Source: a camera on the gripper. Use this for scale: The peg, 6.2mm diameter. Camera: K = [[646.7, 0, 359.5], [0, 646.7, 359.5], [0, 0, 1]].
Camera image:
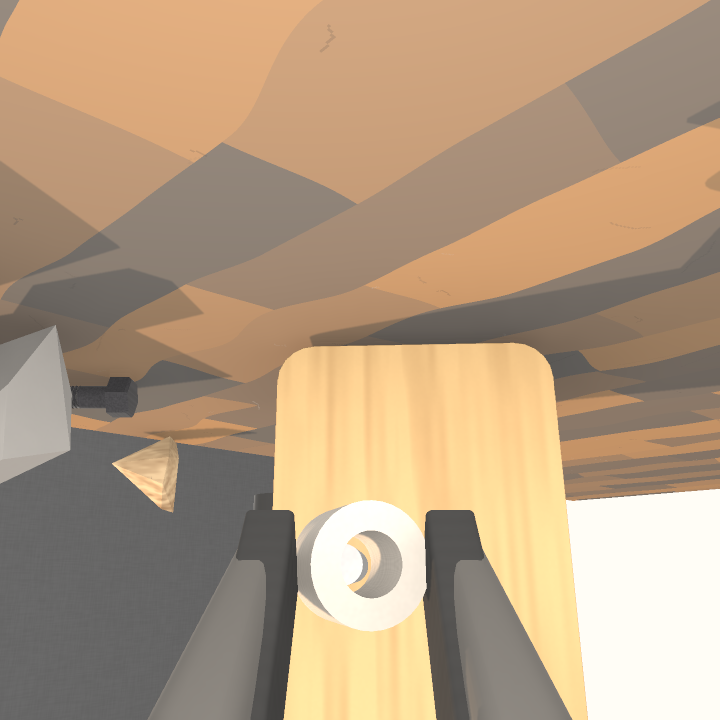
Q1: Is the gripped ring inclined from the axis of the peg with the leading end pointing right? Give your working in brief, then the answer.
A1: Leading end at x=344, y=564
10 mm back along its center line: x=363, y=563
If it were straight, that would be at x=339, y=563
The difference has a component of 24.4 px right
At about 7.52 px/mm, that's 24.4 / 7.52 = 3.2 mm
Its tail end leans asin(3.2 / 10) = 19° that way, so its leading end points left
Answer: No

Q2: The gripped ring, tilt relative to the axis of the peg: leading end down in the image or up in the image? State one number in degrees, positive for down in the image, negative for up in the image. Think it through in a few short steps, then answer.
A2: Leading end at x=344, y=564
10 mm back along its center line: x=363, y=563
If it were straight, that would be at x=339, y=563
The difference has a component of 0.7 px down in the image
At about 7.9 px/mm, that's 0.7 / 7.9 = 0.1 mm
Its tail end leans asin(0.1 / 10) = 1° that way, so its leading end points up in the image
Answer: -1

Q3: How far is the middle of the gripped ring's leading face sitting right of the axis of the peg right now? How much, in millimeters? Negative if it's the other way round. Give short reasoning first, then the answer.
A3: Leading end at x=344, y=564, peg at x=342, y=564
Gap along the axis ≈ 4.7 mm
Pushed straight on, it lands at x=346, y=564
Its miss has a component of 3.5 px right
Scale that way ≈ 6.48 px/mm
Offset = 3.5 / 6.48 = 0.5 mm
Answer: 0.5

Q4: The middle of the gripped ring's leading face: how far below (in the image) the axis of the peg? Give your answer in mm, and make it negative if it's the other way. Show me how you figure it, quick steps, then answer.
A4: Leading end at x=344, y=564, peg at x=342, y=564
Gap along the axis ≈ 4.7 mm
Pushed straight on, it lands at x=346, y=564
Its miss has a component of 0.1 px up in the image
Scale that way ≈ 6.81 px/mm
Offset = 0.1 / 6.81 = 0.0 mm
Answer: 0.0
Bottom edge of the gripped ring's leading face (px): x=343, y=622
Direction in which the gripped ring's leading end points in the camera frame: [-0.28, 0.29, 0.91]
